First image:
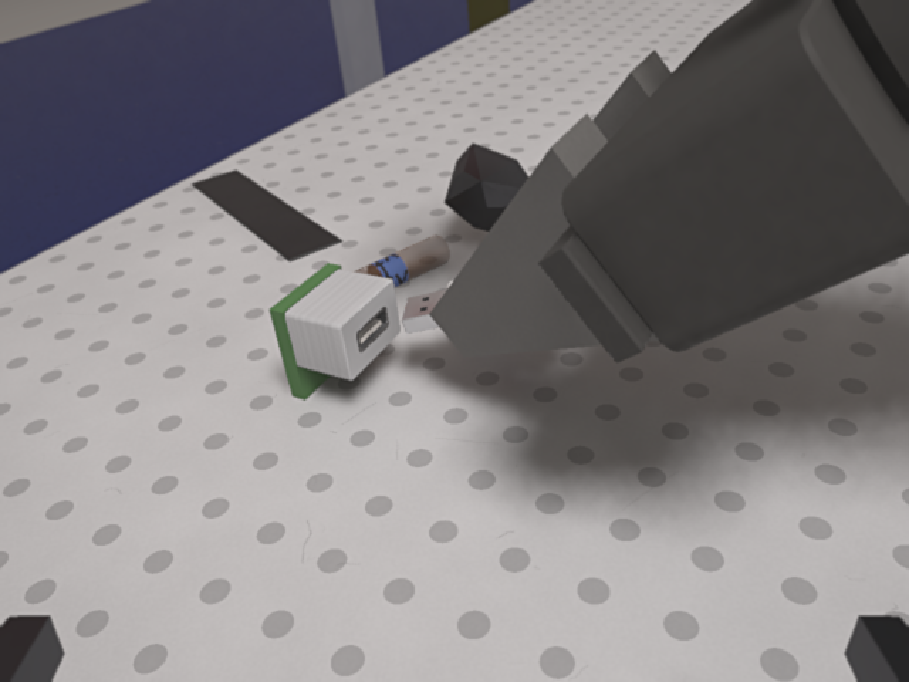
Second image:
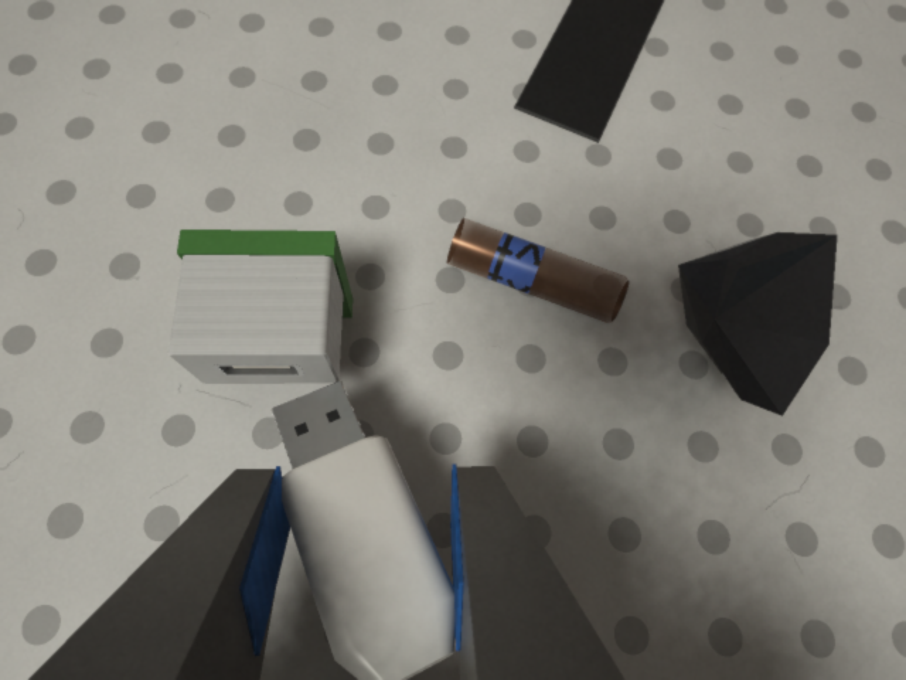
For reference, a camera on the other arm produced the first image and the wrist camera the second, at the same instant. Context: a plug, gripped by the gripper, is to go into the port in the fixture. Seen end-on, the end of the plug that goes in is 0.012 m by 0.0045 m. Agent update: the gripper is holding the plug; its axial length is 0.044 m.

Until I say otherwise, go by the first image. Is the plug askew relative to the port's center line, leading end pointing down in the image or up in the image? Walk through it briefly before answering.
Leading end at [406, 315]
10 mm back along its center line: [442, 307]
If it were straight, that would be at [439, 323]
The difference has a component of 15.6 px up in the image
At about 3.85 px/mm, that's 15.6 / 3.85 = 4.1 mm
Its rear end leans asin(4.1 / 10) = 24° that way, so its leading end points down in the image
Final answer: down

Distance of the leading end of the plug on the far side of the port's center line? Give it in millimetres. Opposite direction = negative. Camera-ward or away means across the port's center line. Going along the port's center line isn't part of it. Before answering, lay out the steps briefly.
The first image: leading end at [406, 315], port at [373, 329]
The second image: leading end at [308, 399], port at [259, 370]
Let g be the gap along the axis, d the offset away from the first image's camera, and s the offset downward in the first image
s ≈ -5.4 mm
In the first image it looks 7.8 mm out along the axis: 0.85 g + 0.53 d + 0.01 s = 7.8
In the second image it looks 8.2 mm across the axis (right is positive): 0.92 d - 0.39 s = 8.2
Solving: g = 5.1 mm, d = 6.6 mm
Final answer: 6.6

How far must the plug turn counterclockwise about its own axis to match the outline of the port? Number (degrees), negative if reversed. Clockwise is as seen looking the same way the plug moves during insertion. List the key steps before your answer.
Across its leading end, its midline runs from [404, 308] to [409, 322]
Matched to the port, that would run from [404, 308] to [409, 322]
So it's rolled about 0°
Final answer: 0

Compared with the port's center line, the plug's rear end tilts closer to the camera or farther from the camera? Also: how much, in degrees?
farther, 12°
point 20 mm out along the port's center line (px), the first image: [440, 345]
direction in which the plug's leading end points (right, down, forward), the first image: [-0.96, 0.20, 0.21]
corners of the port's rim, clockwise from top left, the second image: [217, 366], [293, 365], [299, 374], [226, 374]
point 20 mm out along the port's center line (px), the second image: [247, 491]
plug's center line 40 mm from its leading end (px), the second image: [402, 639]
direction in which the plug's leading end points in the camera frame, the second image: [-0.43, -0.77, 0.47]
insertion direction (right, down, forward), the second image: [-0.02, -0.94, 0.35]
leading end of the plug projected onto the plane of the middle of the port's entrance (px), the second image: [310, 369]
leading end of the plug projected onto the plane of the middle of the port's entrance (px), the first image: [390, 312]
